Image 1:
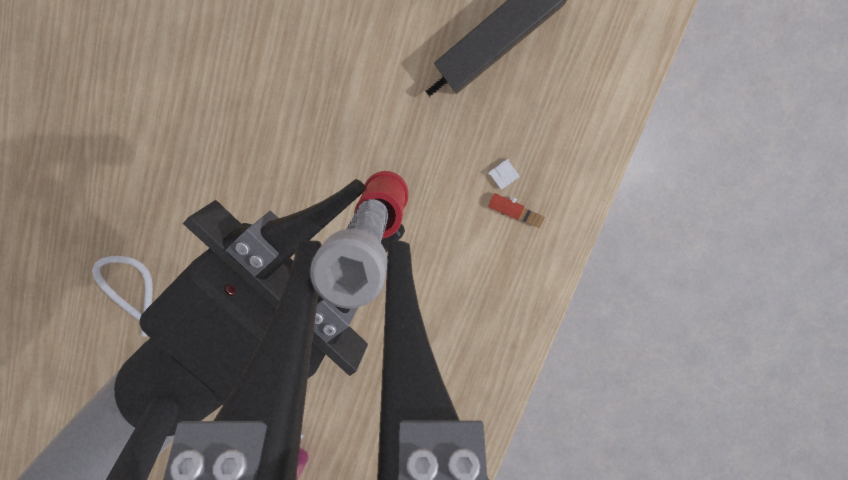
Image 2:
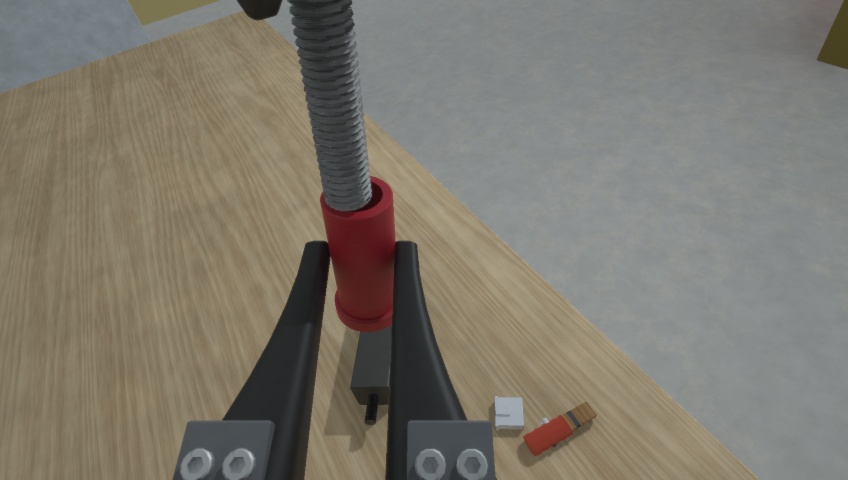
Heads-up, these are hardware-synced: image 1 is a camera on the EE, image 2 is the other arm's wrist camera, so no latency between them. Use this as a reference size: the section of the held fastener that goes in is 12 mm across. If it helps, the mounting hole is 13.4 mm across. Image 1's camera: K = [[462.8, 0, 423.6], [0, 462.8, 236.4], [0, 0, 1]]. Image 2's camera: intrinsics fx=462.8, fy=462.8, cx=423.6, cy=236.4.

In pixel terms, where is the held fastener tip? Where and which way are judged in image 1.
(372, 214)

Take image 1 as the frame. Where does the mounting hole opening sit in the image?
(378, 215)

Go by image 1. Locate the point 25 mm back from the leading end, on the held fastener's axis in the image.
(365, 232)

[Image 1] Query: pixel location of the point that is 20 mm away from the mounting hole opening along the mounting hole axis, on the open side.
(373, 229)

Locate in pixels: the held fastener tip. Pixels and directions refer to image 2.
(348, 197)

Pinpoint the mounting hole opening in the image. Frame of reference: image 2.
(356, 195)

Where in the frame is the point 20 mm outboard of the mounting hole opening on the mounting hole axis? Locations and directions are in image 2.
(347, 124)

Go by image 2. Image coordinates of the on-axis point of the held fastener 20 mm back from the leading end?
(338, 126)

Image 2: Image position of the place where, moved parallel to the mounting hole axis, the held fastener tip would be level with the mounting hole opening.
(348, 197)

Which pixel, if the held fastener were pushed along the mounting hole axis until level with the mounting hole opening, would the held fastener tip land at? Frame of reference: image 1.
(372, 213)

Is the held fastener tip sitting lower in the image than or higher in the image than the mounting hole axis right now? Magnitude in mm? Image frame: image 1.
higher, 0.7 mm

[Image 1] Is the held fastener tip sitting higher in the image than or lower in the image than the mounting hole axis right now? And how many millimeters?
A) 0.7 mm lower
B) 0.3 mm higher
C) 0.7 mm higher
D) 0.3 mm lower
C
